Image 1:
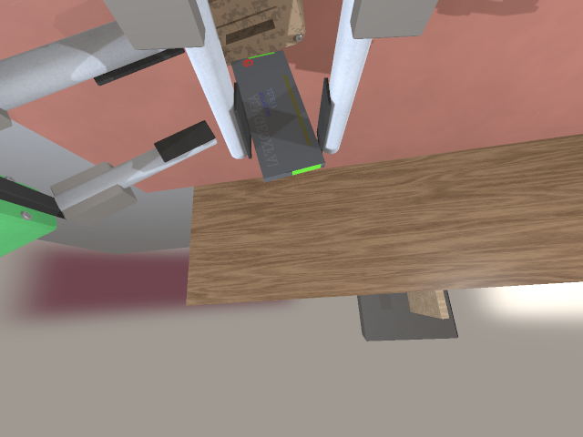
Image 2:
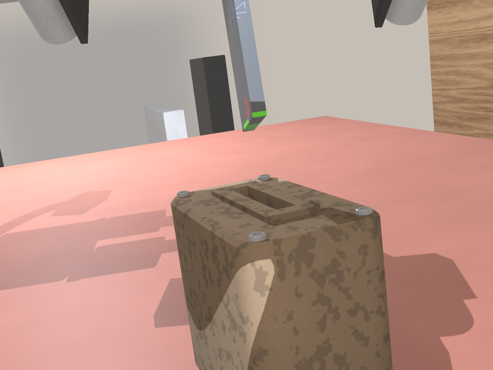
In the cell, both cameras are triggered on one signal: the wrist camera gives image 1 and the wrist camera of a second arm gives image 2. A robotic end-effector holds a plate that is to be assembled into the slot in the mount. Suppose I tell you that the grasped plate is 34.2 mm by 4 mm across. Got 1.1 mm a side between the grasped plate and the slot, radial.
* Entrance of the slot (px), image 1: (248, 32)
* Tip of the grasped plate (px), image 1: (257, 58)
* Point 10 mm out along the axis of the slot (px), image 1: (248, 43)
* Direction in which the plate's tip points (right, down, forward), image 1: [-0.28, -0.91, 0.30]
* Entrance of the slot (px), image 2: (260, 196)
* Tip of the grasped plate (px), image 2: (253, 124)
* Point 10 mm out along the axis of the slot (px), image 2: (256, 164)
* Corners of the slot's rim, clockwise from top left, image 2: (229, 189), (247, 185), (296, 205), (276, 209)
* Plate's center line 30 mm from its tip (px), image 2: (238, 27)
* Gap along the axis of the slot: 21.3 mm
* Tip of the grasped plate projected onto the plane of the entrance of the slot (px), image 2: (262, 192)
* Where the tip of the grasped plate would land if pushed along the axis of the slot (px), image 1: (256, 34)
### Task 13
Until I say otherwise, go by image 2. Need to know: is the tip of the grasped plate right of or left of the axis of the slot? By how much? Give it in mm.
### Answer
Right, 0.7 mm
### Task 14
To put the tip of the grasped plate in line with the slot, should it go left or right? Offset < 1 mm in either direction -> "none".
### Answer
none
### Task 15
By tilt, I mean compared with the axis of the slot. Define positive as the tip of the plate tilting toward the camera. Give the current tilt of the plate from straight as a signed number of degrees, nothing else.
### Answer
13
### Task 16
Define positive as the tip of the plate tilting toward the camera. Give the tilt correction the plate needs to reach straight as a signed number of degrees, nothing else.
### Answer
-13
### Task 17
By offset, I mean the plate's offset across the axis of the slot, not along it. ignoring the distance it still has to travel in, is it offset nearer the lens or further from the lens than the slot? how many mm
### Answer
further from the lens, 5.7 mm
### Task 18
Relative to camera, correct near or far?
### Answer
Near
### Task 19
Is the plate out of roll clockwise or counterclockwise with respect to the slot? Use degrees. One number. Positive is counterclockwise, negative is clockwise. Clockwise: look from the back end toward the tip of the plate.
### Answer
-15
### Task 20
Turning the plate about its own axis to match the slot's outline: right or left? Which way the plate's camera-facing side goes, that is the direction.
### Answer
Right
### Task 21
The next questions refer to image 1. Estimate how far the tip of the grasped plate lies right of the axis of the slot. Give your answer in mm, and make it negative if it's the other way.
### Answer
5.7
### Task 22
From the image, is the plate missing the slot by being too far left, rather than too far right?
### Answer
No
